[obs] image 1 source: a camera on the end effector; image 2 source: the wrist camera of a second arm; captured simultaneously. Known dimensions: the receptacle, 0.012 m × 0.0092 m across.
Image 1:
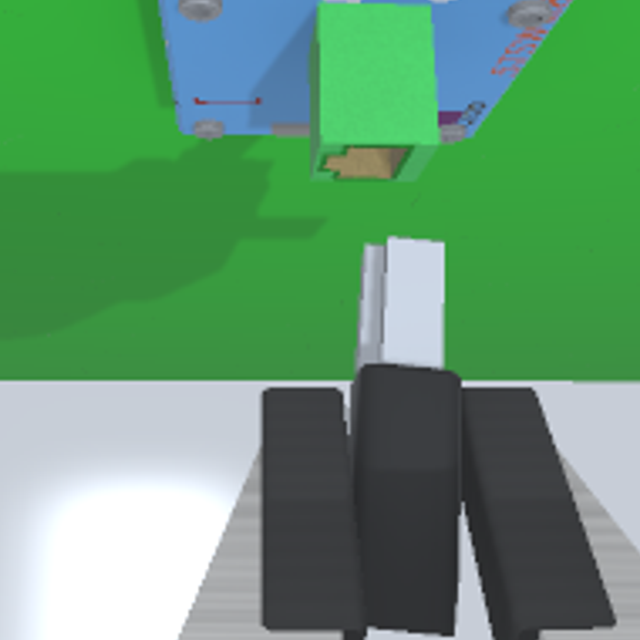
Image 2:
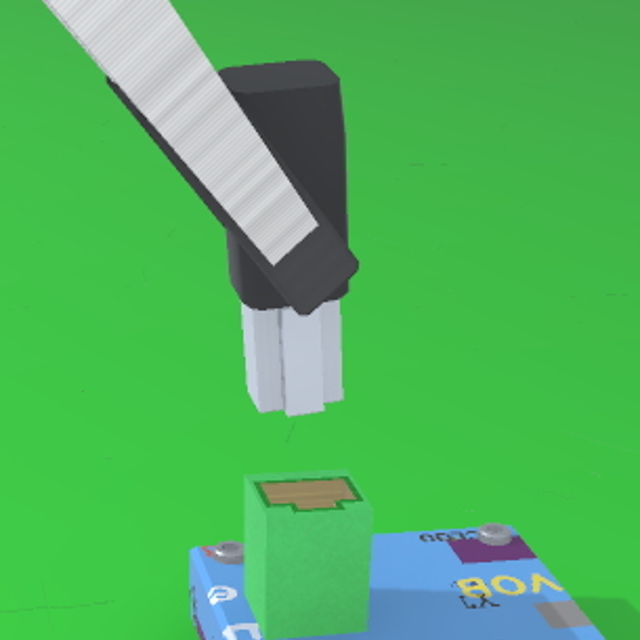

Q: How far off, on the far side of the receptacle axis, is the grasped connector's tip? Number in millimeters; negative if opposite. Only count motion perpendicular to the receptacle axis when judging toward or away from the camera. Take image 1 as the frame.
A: -0.4

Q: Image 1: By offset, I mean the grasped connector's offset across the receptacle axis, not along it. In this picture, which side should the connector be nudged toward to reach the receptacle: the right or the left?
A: It should be nudged toward the left.

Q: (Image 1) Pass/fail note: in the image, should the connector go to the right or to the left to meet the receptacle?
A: To the left

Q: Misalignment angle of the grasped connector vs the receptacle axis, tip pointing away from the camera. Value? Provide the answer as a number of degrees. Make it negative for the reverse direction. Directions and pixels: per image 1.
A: 6

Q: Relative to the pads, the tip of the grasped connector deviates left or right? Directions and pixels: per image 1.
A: right

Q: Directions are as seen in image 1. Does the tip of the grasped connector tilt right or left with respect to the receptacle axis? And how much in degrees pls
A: right, 5 degrees

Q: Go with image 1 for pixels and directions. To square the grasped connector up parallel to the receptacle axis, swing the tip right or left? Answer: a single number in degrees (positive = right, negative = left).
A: -5
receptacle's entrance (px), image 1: (371, 163)
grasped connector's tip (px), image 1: (408, 253)
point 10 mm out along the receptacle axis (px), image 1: (374, 239)
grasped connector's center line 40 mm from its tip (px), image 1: (394, 621)
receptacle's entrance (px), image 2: (308, 491)
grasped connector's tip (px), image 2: (295, 397)
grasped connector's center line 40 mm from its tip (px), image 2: (278, 81)
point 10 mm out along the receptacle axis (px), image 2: (309, 421)
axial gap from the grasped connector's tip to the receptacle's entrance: 12.0 mm
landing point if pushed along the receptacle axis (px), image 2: (293, 480)
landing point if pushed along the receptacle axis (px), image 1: (404, 160)

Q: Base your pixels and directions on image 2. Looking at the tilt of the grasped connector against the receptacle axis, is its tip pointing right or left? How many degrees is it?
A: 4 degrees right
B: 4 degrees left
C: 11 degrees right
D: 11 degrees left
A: A

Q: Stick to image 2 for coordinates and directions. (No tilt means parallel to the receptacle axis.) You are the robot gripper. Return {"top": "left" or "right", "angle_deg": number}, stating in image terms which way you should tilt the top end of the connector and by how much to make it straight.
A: {"top": "right", "angle_deg": 4}
